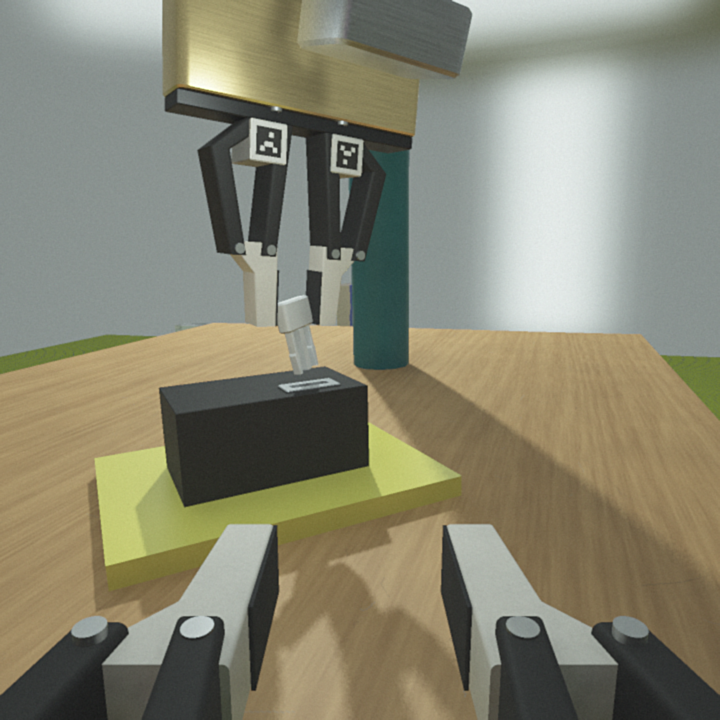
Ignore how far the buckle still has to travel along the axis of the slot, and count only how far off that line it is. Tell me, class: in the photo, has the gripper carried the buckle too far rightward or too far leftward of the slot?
It has carried it too far leftward.
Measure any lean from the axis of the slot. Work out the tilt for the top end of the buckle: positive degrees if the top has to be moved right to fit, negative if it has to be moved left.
+10°
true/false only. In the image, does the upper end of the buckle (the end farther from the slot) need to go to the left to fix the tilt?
false
